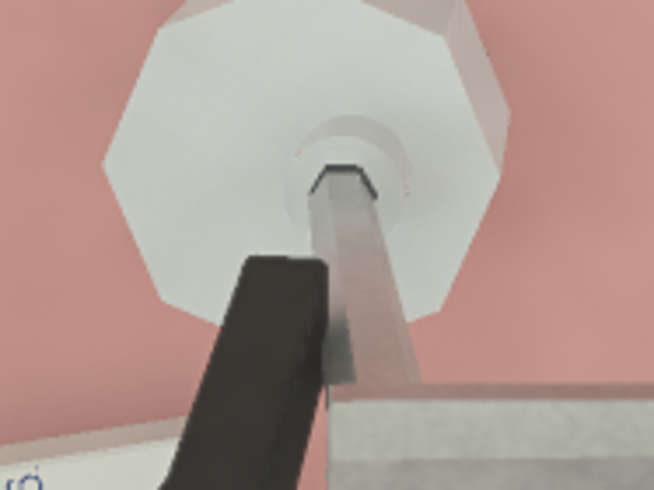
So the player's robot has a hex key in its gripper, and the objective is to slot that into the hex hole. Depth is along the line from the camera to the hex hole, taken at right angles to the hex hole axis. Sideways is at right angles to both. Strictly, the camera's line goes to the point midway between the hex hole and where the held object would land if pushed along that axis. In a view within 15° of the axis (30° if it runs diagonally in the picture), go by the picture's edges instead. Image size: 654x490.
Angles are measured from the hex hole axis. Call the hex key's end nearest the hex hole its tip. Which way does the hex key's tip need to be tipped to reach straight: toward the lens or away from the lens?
Toward the lens, by 11°.
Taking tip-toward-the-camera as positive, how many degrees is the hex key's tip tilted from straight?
-11 degrees
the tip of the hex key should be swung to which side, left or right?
right
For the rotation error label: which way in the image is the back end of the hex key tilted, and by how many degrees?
Right, 6°
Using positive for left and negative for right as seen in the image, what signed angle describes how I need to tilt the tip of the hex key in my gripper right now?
-6°
